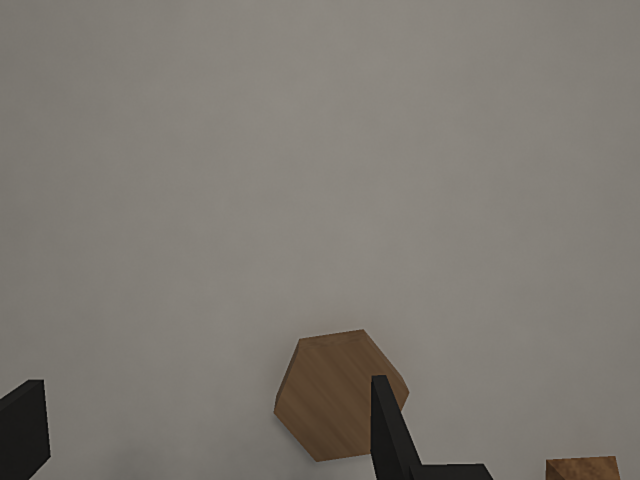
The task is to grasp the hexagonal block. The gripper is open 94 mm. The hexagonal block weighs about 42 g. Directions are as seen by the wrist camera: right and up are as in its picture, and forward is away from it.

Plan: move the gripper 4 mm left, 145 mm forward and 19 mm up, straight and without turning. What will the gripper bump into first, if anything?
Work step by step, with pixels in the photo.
Path of the gripper's tip: (211, 414) to (264, 290)
Height above the table: 119 mm to -28 mm
After 120 mm, a finger hits the table at (346, 283).
Answer: The table

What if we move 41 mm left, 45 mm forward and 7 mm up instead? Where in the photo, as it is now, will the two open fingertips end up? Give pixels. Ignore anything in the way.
(19, 351) and (255, 348)

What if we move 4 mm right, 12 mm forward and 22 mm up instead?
(86, 333) and (378, 330)

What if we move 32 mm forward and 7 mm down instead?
(103, 398) and (359, 395)

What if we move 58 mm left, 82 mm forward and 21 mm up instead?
(39, 302) and (232, 300)
